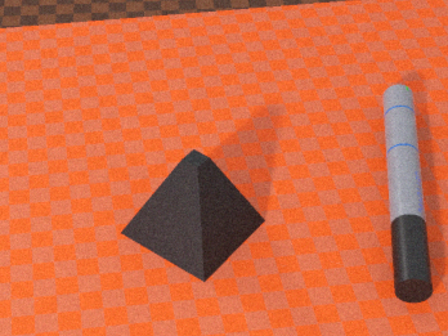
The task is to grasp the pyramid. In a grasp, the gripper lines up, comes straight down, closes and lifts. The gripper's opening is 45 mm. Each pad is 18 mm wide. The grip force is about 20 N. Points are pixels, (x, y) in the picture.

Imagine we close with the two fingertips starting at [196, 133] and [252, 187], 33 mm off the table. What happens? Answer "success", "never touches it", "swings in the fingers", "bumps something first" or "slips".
slips
